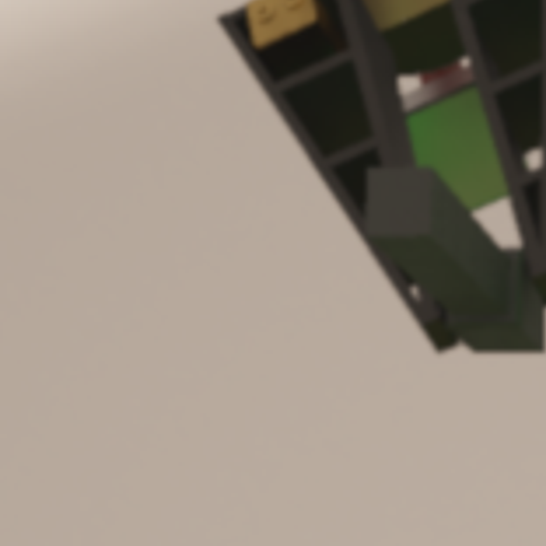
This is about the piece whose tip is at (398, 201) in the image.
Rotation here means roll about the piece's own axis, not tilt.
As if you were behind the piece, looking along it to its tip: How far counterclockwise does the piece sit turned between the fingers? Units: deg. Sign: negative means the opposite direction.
+22
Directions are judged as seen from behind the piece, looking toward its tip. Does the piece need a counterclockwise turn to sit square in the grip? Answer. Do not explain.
no
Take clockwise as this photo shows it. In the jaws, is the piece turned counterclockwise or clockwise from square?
clockwise
